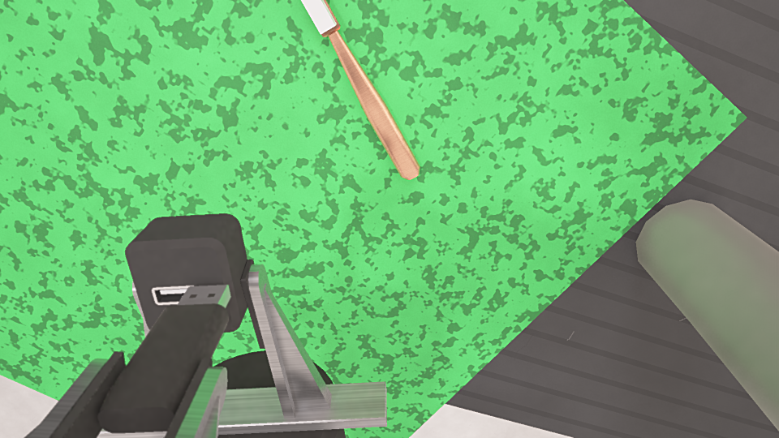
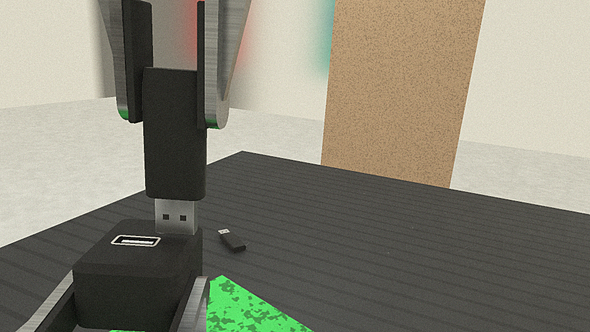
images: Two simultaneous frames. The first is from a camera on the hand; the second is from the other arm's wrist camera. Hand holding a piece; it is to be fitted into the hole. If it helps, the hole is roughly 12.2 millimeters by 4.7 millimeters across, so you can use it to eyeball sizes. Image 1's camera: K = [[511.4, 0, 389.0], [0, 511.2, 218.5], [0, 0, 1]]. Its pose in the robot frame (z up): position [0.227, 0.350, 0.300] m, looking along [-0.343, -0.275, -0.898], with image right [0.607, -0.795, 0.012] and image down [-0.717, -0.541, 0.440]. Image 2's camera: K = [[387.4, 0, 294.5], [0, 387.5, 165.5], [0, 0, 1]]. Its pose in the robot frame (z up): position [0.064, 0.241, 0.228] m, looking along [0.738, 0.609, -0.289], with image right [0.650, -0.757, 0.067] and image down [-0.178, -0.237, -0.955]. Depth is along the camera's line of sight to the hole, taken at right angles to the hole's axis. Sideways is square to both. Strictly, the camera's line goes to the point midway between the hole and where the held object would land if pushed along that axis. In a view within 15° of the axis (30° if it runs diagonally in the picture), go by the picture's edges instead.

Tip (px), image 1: (209, 291)
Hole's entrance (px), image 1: (175, 295)
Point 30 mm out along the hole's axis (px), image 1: (132, 360)
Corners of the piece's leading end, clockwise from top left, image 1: (188, 286), (228, 284), (231, 297), (191, 298)
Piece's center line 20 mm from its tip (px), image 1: (186, 332)
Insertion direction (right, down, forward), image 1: [-0.01, -0.42, 0.91]
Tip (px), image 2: (176, 231)
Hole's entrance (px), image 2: (136, 240)
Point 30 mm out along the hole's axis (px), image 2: (132, 146)
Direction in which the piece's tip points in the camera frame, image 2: [-0.07, 0.96, 0.27]
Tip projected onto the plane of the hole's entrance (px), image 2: (177, 239)
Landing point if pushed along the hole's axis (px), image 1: (212, 286)

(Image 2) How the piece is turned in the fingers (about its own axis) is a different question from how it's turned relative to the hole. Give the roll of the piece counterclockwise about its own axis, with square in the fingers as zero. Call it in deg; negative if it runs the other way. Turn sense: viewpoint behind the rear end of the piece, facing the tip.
8.6

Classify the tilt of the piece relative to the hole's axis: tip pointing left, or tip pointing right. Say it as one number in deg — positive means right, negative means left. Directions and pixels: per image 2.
0.0

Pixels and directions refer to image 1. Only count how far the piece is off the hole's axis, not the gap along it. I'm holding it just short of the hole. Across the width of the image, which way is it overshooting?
To the right.

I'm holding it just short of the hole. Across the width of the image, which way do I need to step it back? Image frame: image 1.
To the left.
